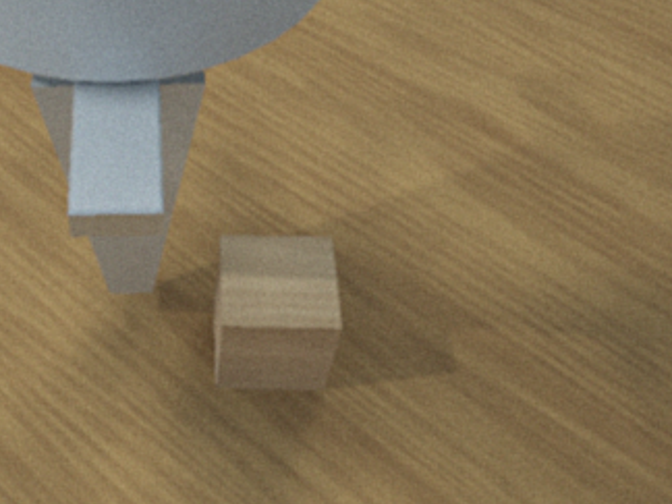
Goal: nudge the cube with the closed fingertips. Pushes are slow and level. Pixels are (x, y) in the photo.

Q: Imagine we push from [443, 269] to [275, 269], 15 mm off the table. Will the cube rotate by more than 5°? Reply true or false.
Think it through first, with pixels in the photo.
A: In the photo, it goes mostly left.
The center of mass is at [272, 313].
The push's line passes above the center of mass.
Pushing left, above the center of mass, turns it counterclockwise.
Answer: true
